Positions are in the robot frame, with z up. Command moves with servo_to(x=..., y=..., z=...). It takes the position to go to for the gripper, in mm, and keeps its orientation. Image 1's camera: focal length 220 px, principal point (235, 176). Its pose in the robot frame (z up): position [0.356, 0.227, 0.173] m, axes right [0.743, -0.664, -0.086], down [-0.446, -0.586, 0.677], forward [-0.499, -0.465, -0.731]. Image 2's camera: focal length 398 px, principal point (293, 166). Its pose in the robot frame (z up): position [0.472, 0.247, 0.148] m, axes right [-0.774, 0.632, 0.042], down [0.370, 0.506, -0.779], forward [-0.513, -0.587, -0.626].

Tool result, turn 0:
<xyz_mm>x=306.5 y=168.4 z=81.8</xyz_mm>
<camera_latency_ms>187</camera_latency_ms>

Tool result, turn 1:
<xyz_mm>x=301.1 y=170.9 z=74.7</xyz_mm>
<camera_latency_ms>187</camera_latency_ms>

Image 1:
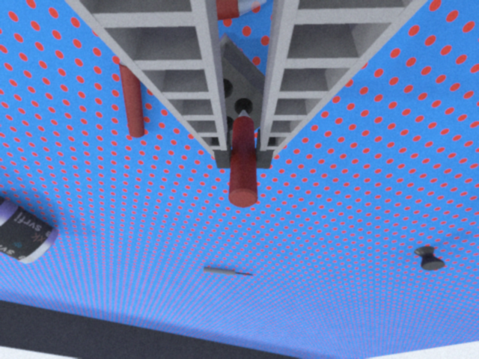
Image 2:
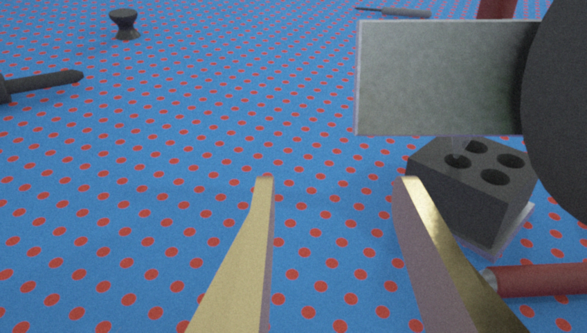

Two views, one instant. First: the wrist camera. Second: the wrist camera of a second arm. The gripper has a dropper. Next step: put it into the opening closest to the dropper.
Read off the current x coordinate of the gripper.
301.1
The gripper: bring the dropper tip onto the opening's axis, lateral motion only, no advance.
servo_to(x=303.2, y=173.5, z=74.9)
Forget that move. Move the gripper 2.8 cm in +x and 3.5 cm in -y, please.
servo_to(x=329.1, y=135.9, z=74.7)
